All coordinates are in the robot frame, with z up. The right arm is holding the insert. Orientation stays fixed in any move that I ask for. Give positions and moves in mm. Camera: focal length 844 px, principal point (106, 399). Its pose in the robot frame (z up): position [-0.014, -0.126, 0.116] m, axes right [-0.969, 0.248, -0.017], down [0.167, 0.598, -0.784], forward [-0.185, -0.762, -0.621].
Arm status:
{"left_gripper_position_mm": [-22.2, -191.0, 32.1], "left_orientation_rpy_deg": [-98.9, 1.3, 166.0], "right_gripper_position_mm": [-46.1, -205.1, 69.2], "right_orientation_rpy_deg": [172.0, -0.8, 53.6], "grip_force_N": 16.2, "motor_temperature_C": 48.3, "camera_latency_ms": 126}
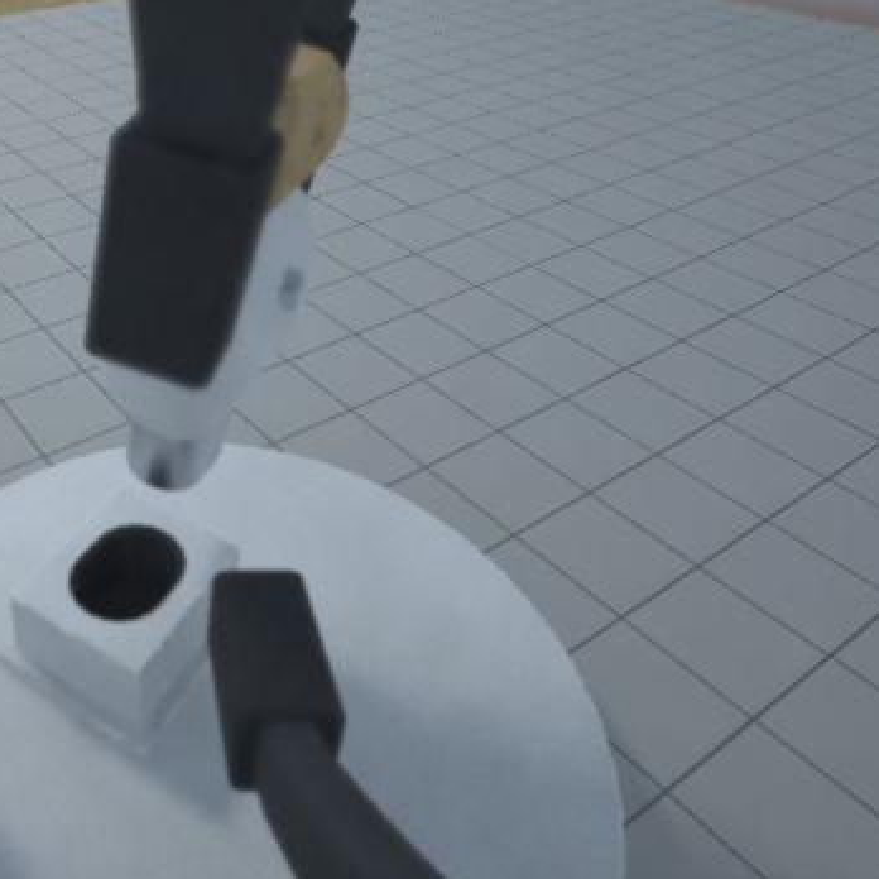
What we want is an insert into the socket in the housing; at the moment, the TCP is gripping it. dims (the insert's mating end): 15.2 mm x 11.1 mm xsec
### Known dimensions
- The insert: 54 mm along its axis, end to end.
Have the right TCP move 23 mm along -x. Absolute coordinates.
[-69.1, -205.1, 69.2]
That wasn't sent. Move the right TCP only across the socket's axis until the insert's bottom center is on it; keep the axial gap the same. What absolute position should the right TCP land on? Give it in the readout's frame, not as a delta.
[-37.6, -197.4, 69.2]
